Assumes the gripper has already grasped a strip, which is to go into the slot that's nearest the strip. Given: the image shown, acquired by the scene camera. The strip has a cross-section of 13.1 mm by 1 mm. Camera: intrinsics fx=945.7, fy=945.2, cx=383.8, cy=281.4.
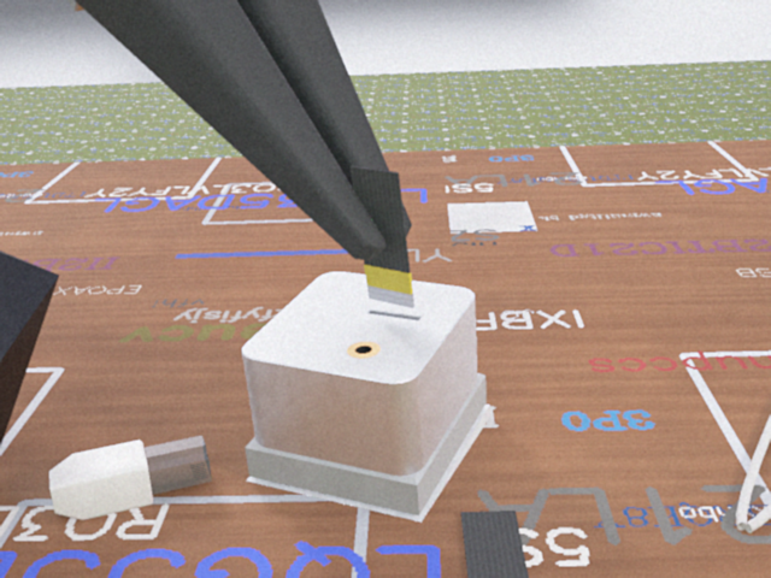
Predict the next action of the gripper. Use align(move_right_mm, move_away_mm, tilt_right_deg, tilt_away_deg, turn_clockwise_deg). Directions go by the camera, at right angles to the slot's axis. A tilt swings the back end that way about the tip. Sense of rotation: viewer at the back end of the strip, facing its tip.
align(0.4, 0.7, 3, 4, -8)
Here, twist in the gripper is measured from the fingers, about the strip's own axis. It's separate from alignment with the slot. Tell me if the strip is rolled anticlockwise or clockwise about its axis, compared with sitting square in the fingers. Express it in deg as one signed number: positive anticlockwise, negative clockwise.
15
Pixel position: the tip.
(391,302)
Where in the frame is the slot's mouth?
(394,314)
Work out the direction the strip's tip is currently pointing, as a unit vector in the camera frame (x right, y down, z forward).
[0.11, 0.86, 0.50]
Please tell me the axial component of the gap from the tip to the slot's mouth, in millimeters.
4
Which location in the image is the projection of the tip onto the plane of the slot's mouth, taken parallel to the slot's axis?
(392,316)
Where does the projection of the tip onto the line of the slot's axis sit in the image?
(393,301)
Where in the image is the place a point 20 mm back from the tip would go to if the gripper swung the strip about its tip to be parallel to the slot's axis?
(385,229)
